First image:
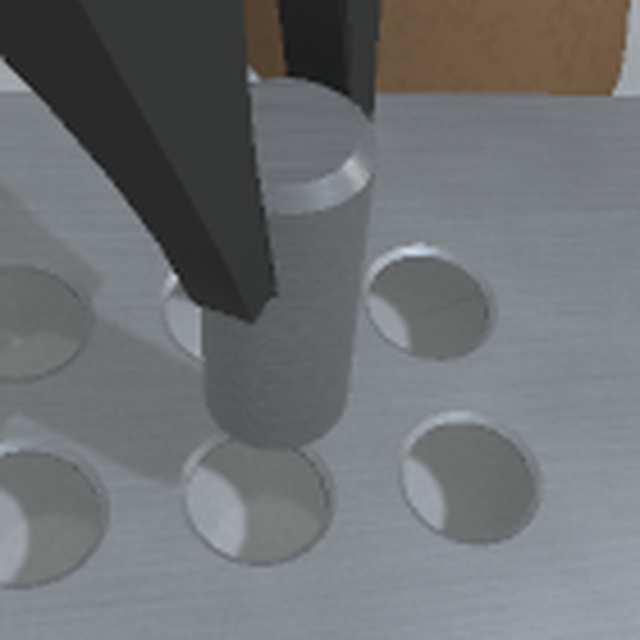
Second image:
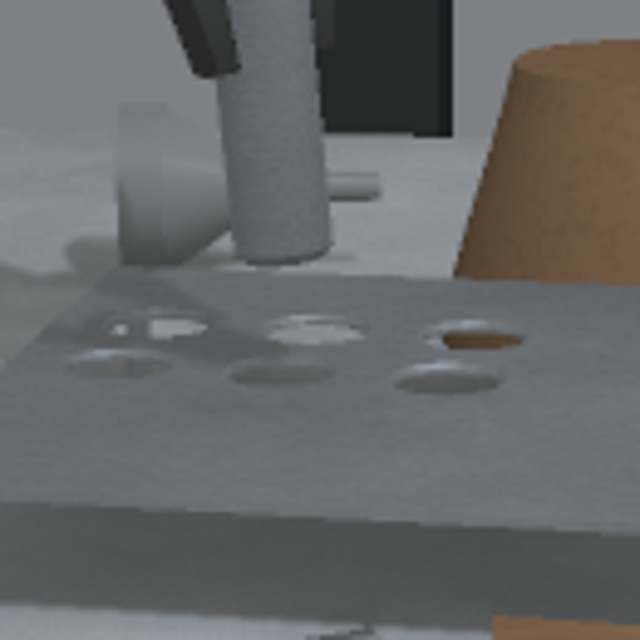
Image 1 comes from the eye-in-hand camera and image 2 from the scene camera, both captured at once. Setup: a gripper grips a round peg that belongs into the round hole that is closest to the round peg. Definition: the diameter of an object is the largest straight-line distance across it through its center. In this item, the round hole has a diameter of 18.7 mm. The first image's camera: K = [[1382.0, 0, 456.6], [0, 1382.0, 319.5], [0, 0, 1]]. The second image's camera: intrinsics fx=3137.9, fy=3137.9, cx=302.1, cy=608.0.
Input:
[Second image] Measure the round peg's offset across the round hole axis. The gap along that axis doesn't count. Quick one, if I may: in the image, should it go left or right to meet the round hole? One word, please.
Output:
left

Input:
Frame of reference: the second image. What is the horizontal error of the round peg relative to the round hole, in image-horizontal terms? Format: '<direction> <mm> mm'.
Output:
right 1.2 mm

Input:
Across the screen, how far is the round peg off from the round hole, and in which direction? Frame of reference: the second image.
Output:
1.2 mm to the right

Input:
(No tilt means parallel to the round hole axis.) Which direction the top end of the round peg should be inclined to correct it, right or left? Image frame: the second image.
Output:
It should be inclined to the right.

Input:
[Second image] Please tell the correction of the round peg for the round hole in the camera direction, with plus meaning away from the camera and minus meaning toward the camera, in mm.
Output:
-3.3 mm

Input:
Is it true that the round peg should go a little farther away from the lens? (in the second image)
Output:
No

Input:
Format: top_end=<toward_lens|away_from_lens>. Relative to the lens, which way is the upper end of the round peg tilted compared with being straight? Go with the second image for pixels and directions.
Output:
top_end=away_from_lens

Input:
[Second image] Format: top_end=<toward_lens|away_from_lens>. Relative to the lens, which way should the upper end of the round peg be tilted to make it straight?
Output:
top_end=toward_lens
